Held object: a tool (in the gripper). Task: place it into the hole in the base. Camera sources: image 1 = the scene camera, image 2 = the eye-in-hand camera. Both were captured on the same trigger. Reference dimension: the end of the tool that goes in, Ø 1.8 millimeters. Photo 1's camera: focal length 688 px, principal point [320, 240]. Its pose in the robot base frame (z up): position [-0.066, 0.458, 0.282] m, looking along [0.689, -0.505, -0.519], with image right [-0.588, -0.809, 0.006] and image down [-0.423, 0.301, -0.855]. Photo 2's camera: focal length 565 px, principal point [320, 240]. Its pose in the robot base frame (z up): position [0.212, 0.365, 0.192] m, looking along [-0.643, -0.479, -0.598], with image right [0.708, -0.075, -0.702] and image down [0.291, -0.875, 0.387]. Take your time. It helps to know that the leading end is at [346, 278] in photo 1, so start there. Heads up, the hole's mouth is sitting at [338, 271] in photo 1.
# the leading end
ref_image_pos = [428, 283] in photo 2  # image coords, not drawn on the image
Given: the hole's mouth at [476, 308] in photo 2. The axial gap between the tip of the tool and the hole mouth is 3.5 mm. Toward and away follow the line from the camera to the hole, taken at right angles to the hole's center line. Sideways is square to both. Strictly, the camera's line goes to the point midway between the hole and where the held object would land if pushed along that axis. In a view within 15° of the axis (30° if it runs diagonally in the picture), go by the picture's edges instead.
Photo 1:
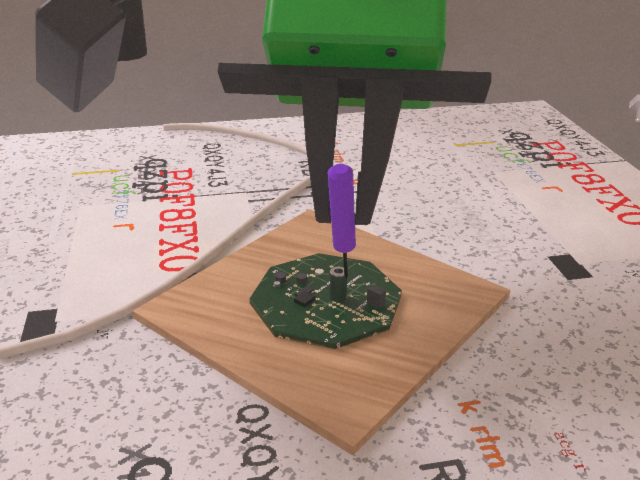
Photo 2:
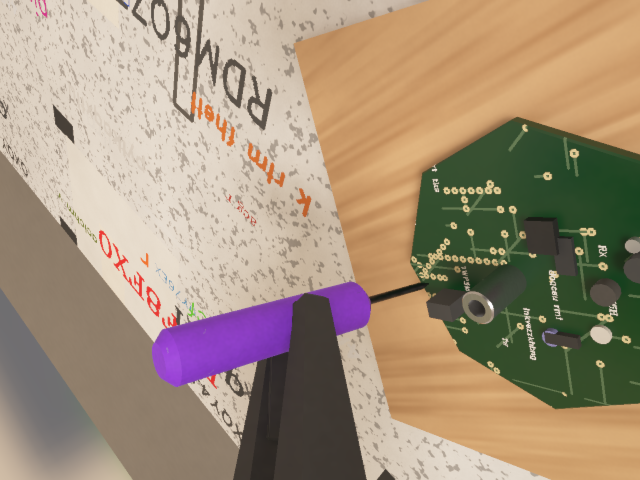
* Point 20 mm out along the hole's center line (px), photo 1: [339, 236]
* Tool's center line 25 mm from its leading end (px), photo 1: [344, 242]
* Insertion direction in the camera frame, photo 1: [-0.01, 0.85, 0.52]
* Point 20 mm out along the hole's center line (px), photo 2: [427, 350]
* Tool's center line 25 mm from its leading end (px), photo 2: [349, 306]
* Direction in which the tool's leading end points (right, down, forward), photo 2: [0.80, -0.15, 0.57]
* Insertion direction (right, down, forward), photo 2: [0.70, -0.39, 0.60]
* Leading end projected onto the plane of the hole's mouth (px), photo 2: [436, 277]
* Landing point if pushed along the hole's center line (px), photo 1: [346, 284]
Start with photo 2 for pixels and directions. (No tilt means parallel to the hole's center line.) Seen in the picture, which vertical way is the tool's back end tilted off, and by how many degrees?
Up, 14°
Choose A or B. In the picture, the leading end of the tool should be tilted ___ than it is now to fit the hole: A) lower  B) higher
B
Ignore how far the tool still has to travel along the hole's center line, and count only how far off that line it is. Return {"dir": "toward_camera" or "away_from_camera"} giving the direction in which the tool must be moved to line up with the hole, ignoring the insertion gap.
{"dir": "toward_camera"}
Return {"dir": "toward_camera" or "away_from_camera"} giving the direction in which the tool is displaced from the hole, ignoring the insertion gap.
{"dir": "away_from_camera"}
